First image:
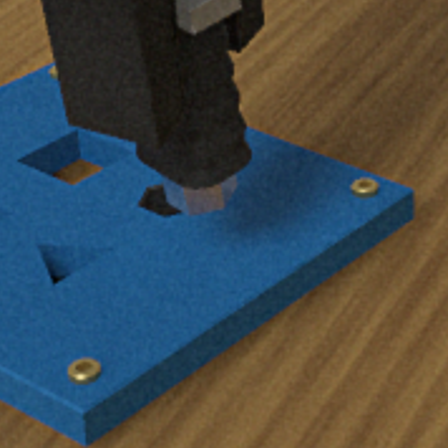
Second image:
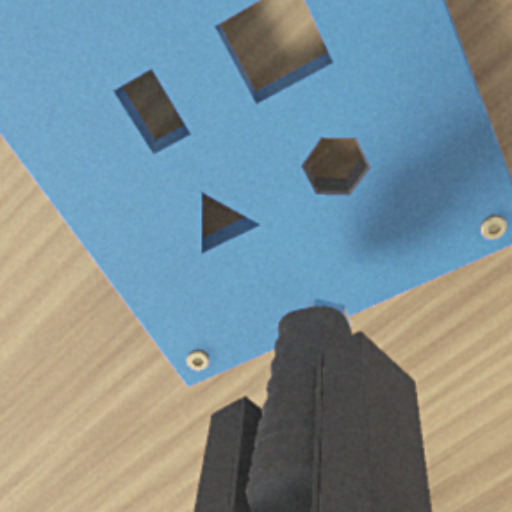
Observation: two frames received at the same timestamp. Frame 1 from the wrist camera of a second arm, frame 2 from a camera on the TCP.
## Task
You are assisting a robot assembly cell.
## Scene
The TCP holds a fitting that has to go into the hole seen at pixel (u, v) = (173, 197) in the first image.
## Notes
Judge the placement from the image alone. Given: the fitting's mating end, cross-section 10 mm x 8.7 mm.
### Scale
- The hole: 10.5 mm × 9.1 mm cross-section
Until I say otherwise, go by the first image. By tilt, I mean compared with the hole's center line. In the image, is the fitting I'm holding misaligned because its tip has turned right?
Yes
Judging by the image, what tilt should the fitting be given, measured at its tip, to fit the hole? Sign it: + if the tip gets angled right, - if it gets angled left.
-7°
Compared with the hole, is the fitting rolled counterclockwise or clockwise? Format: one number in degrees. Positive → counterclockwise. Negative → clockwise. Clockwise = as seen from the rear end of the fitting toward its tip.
-9
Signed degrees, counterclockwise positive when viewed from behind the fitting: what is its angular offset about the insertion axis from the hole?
-9
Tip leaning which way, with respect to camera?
Away from the camera.
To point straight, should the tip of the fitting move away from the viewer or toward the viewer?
toward
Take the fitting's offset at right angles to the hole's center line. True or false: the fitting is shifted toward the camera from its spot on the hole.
True
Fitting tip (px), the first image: (203,195)
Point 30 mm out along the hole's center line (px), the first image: (160,20)
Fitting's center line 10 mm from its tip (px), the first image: (190,138)
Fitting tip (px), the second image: (324,320)
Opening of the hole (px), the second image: (336,166)
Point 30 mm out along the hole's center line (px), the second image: (354,260)
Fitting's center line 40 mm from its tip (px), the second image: (300,498)
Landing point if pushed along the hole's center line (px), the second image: (319,281)
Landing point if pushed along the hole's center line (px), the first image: (208,270)
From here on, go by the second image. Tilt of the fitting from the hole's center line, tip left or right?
Right
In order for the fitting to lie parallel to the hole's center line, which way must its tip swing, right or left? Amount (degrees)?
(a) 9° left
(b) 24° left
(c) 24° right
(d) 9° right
a
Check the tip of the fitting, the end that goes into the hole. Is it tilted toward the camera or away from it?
Toward the camera
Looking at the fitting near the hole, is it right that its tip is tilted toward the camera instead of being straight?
Yes
